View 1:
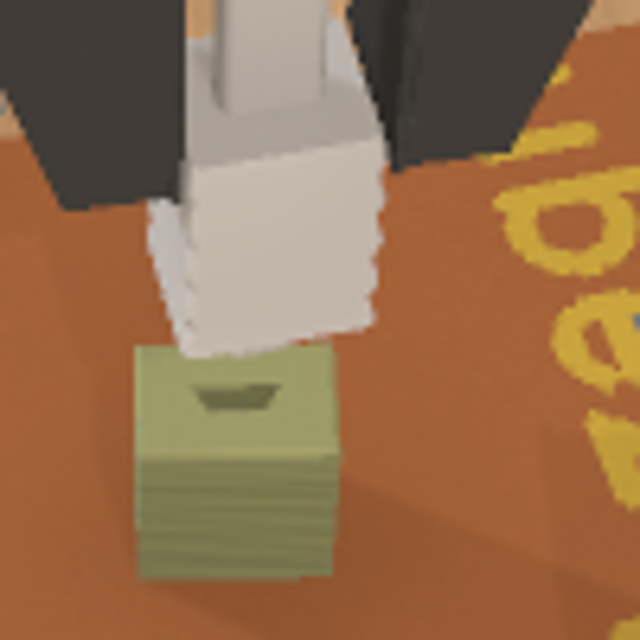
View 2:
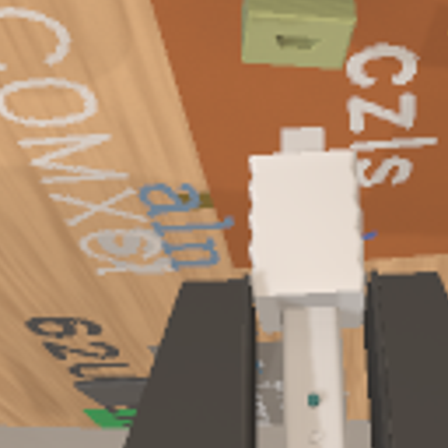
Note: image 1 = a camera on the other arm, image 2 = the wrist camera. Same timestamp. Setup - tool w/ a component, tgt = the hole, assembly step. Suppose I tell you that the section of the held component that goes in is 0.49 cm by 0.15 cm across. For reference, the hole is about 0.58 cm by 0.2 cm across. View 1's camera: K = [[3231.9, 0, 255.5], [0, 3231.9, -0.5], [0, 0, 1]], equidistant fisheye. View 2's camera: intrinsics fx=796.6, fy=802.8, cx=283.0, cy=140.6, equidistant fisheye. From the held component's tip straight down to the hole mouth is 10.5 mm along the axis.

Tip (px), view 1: (256, 344)
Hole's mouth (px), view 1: (236, 396)
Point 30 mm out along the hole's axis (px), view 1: (249, 84)
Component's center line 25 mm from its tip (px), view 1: (269, 69)
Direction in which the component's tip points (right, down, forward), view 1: [-0.03, 0.69, 0.72]
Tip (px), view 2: (302, 131)
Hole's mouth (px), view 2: (297, 43)
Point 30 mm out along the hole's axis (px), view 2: (307, 263)
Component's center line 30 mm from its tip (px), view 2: (313, 374)
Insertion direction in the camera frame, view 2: [-0.02, -0.81, 0.59]
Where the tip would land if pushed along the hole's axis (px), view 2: (299, 64)
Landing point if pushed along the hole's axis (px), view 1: (251, 444)
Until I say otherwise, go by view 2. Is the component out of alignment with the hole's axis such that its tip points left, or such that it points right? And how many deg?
0°
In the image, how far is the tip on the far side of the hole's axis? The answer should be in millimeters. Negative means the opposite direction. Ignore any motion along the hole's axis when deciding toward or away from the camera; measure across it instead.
4
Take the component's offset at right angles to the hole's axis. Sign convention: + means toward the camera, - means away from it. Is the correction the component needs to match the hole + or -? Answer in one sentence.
The correction is +.
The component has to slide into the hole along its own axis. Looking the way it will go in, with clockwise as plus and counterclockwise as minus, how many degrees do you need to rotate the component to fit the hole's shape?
+12°
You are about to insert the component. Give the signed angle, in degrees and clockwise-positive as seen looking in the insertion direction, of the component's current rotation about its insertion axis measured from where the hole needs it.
-12°
